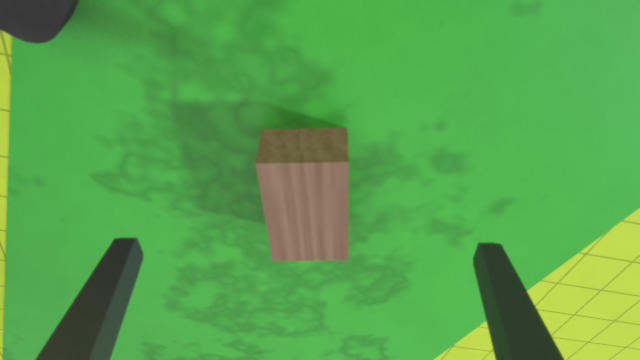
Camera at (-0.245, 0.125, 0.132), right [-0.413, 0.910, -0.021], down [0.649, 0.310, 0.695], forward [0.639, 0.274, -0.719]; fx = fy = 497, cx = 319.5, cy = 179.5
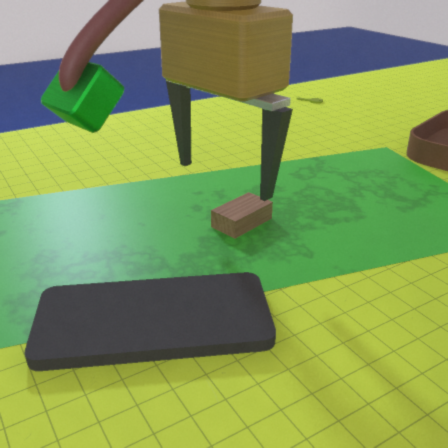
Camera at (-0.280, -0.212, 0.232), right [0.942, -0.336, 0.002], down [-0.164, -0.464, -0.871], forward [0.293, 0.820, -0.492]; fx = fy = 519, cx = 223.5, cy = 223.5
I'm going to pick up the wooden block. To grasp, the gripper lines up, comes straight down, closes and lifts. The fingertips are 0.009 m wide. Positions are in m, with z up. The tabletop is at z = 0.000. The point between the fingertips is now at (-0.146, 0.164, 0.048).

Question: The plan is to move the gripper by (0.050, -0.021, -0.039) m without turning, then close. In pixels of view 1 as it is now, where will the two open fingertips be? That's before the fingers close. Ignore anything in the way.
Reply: (89, 222) and (327, 225)

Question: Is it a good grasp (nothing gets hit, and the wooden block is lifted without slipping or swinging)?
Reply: No
